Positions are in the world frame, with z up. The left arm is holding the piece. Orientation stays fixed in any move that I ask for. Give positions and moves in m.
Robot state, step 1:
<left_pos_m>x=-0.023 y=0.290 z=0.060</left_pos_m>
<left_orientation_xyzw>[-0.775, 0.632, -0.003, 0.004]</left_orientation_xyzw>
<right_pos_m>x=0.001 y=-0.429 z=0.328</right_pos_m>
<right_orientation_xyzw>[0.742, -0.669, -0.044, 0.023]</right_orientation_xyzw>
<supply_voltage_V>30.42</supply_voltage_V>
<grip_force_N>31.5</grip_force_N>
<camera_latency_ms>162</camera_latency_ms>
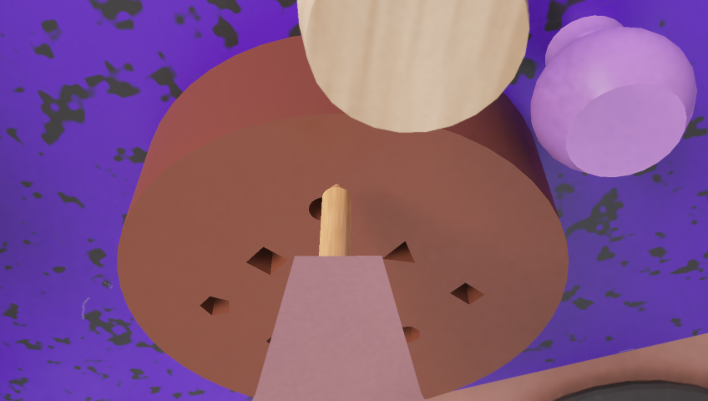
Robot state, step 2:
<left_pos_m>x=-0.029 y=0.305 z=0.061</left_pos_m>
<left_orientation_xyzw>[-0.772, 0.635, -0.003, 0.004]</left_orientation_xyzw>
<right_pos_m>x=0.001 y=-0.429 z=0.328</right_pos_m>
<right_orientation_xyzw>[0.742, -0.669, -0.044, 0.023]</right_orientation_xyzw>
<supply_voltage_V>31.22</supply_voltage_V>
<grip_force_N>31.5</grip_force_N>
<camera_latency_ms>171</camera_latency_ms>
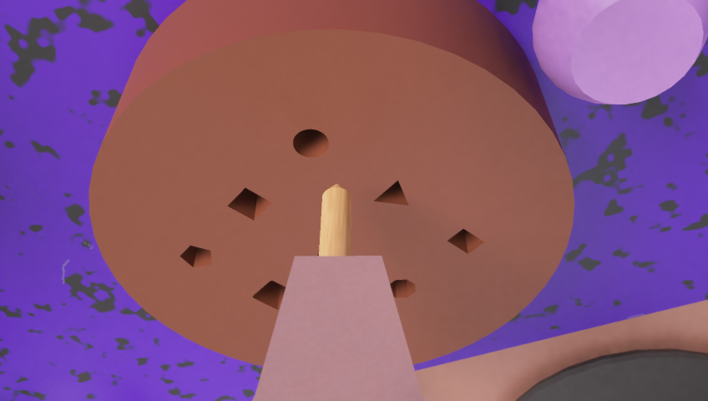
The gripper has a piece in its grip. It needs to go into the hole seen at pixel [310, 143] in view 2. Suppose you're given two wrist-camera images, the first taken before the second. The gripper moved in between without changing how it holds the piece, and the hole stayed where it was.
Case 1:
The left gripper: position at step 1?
x=-0.023 y=0.290 z=0.060
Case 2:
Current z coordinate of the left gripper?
0.061 m
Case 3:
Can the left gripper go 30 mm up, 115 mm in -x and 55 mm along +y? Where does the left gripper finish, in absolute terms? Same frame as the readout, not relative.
x=-0.144 y=0.360 z=0.091
